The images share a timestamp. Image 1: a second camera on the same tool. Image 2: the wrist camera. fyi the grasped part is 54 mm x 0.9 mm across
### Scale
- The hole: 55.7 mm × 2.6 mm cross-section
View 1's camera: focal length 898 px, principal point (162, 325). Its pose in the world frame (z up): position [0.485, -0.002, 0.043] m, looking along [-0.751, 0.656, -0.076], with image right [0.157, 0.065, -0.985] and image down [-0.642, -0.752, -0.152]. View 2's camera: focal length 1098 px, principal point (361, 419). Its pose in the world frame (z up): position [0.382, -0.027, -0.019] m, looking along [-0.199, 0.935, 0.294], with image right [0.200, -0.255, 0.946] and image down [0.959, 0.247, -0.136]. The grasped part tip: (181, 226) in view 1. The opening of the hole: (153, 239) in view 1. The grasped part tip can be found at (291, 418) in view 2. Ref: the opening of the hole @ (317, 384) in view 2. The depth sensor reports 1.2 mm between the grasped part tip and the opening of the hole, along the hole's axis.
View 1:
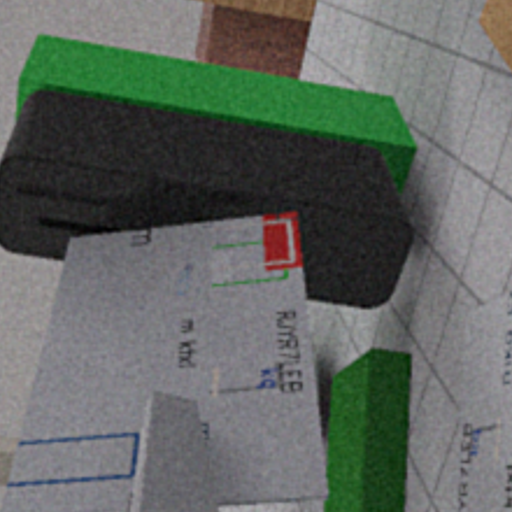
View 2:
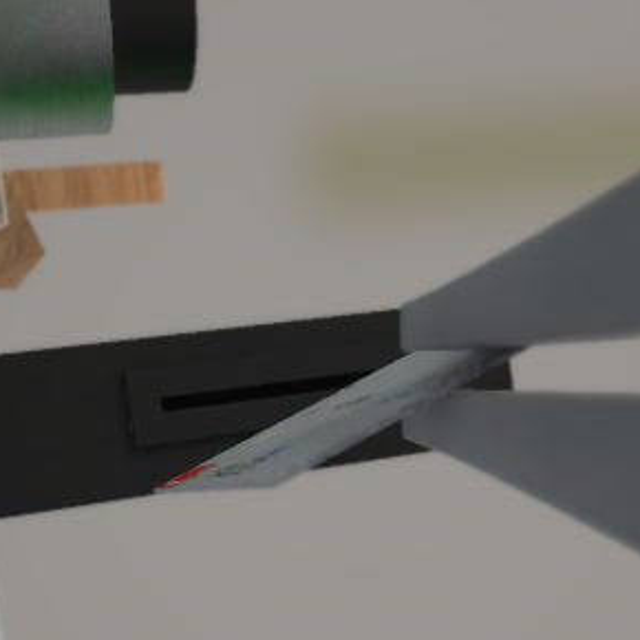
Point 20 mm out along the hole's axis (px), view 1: (150, 284)
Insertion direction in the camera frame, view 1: [0.03, -0.58, 0.81]
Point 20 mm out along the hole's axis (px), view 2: (349, 378)
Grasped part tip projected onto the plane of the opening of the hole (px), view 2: (290, 418)
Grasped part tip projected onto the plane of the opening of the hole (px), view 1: (181, 224)
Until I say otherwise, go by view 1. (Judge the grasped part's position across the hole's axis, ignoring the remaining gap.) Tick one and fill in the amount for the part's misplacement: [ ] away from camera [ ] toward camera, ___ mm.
Toward camera, 5 mm
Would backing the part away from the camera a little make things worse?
No
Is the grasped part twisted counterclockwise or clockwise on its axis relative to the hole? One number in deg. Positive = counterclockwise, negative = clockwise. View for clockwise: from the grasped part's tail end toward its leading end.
+19
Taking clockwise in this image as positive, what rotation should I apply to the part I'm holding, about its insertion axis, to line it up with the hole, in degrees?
+19°
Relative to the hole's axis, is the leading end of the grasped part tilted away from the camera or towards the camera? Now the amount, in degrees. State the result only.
Towards, 3°
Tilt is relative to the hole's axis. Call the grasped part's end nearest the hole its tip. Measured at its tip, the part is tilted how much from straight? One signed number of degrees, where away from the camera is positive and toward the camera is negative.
-3°
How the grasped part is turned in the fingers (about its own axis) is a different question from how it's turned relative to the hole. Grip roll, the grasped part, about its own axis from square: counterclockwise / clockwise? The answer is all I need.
Counterclockwise
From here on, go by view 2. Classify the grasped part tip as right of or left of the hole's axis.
Left
